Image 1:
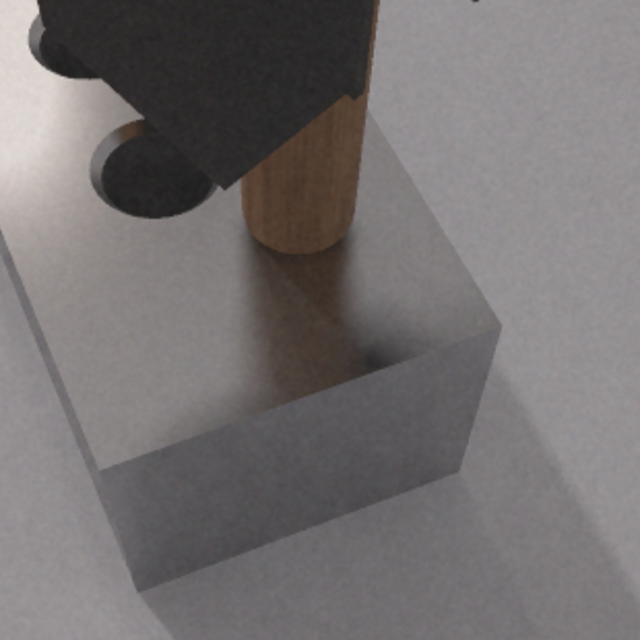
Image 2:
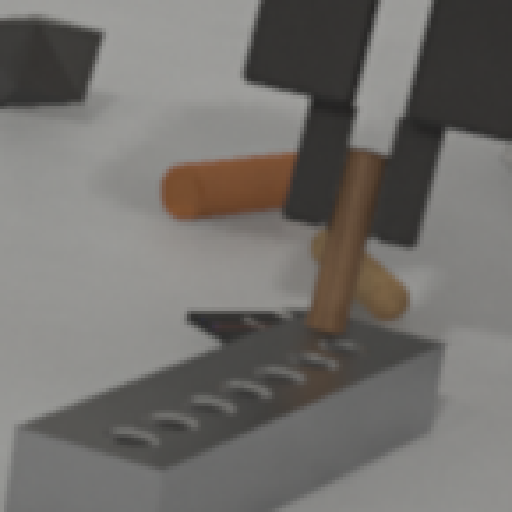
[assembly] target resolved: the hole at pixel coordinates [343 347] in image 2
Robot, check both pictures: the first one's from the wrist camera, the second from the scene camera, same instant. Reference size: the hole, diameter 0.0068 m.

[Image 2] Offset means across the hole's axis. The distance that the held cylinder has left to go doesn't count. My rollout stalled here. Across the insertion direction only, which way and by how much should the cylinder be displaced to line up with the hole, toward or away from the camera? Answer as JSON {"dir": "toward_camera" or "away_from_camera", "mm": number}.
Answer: {"dir": "toward_camera", "mm": 8.3}
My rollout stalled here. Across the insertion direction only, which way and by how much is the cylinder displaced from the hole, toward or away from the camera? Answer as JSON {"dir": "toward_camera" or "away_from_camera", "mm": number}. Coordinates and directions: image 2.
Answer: {"dir": "away_from_camera", "mm": 8.3}
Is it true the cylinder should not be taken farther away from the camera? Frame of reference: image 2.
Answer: Yes
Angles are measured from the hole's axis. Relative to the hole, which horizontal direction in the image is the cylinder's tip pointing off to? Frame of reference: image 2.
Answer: Left
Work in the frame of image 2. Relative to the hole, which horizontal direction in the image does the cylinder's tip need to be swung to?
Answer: Right
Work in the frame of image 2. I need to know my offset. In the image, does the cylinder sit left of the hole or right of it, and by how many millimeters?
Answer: Left of it, 3.4 mm
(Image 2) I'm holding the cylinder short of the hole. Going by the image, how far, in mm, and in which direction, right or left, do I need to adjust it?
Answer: 3.4 mm, right
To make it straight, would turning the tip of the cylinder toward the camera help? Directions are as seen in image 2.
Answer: No
